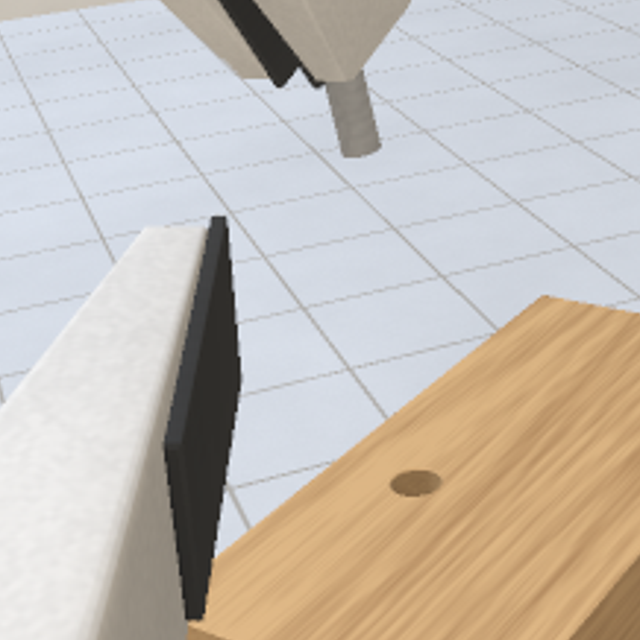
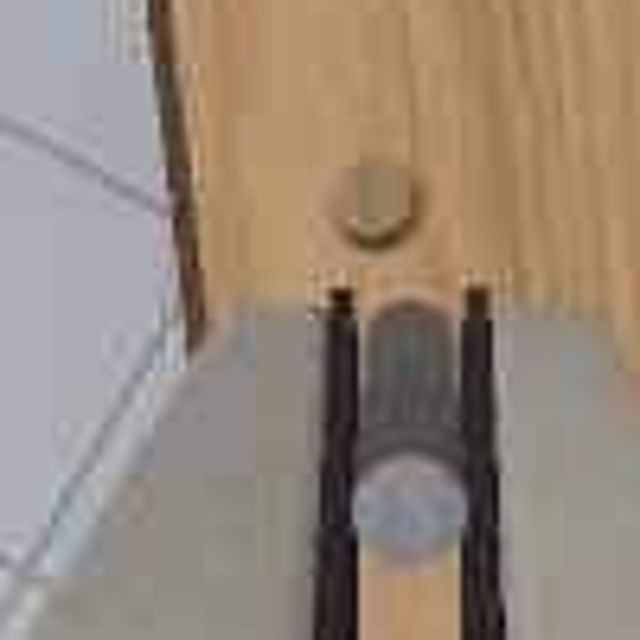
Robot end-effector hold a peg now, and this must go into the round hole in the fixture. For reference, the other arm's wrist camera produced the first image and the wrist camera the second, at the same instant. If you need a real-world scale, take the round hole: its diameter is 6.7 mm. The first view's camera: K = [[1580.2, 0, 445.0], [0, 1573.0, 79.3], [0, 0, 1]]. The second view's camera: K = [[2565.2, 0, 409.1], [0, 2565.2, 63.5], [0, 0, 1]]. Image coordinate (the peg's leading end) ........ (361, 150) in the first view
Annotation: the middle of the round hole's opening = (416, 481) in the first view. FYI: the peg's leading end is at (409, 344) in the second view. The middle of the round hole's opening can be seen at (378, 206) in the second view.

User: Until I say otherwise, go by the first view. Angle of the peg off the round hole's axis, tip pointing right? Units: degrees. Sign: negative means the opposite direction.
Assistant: 8

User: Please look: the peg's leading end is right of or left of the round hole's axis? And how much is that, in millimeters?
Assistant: left, 3.0 mm

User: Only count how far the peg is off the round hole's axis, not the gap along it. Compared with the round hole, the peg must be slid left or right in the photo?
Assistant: Right

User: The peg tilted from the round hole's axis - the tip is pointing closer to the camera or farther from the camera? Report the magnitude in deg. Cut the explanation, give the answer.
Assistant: closer, 1 deg

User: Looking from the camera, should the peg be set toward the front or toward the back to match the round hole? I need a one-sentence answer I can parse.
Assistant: It should be set toward the front.

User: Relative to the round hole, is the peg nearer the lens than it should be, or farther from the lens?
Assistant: Farther
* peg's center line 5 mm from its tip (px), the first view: (352, 113)
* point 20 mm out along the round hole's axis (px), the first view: (403, 345)
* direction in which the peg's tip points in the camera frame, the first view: [0.21, 0.94, 0.28]
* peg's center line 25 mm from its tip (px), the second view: (409, 492)
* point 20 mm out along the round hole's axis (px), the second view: (408, 246)
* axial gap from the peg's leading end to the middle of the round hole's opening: 46.8 mm
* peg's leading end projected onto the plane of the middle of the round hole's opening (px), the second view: (339, 224)
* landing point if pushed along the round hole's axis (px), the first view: (393, 480)

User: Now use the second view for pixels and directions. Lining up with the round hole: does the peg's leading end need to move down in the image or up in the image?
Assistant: up

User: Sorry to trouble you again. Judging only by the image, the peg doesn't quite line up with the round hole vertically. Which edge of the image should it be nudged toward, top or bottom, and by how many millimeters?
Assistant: Top, 1.3 mm
